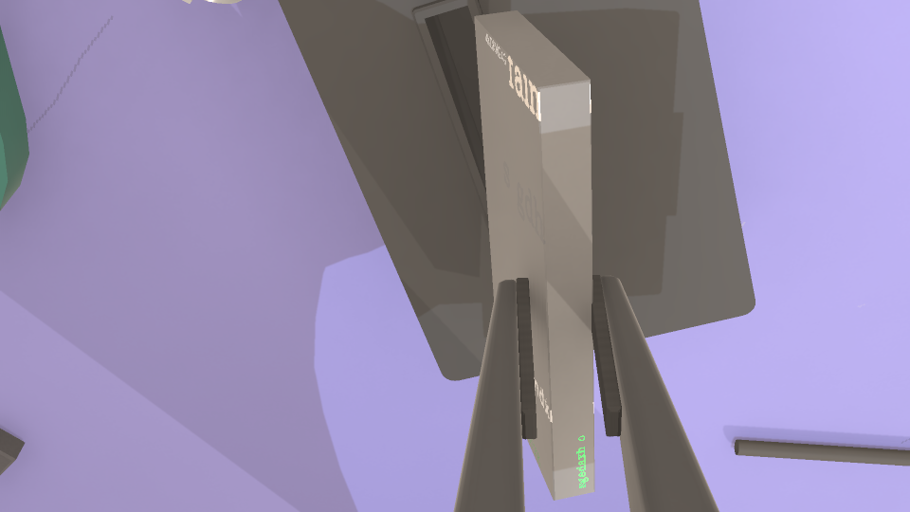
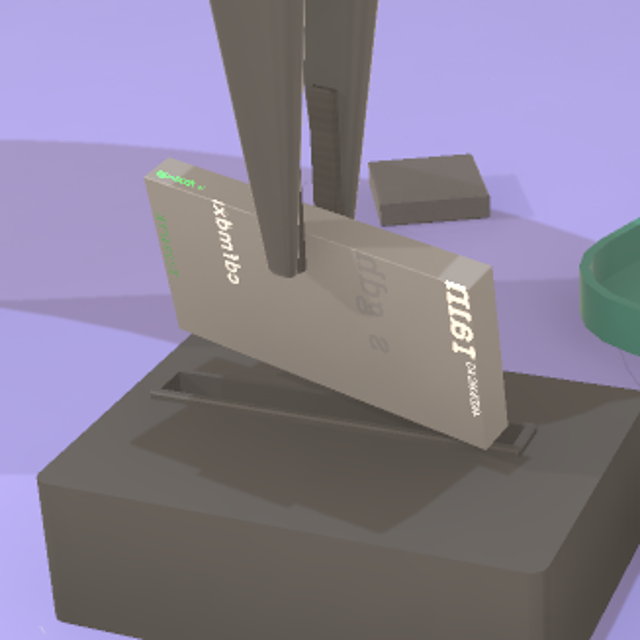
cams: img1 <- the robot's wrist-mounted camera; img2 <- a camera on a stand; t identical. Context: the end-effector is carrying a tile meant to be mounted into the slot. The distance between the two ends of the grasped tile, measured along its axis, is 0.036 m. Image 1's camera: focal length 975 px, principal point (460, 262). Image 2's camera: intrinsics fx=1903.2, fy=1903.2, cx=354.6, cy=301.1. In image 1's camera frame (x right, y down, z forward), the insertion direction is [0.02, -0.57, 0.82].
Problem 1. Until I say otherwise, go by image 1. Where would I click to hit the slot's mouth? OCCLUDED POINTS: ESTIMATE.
(507, 191)
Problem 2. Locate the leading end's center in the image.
(506, 210)
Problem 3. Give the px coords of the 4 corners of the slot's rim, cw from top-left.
(424, 18), (467, 5), (574, 331), (538, 339)
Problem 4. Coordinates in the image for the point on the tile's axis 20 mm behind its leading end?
(539, 264)
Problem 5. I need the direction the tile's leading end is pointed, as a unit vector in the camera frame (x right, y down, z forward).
[-0.21, -0.47, 0.86]
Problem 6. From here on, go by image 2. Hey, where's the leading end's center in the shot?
(336, 375)
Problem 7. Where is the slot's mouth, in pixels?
(338, 406)
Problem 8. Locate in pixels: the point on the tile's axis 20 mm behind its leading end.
(321, 289)
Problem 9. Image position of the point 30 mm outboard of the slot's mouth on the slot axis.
(328, 255)
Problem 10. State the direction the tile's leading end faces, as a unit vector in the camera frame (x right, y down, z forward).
[0.12, 0.77, 0.63]
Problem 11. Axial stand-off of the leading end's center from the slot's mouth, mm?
6 mm
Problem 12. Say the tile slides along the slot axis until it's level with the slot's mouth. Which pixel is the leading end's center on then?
(338, 406)
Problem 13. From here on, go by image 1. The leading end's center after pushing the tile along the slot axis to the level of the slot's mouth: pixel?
(506, 191)
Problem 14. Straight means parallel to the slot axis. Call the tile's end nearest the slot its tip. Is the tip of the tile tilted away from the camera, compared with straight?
Yes
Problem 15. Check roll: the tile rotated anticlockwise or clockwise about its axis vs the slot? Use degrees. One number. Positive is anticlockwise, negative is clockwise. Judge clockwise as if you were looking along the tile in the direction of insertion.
-14
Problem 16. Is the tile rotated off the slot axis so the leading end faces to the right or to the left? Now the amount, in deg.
14° left
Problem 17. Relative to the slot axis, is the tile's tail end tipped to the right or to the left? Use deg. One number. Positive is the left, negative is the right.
-14
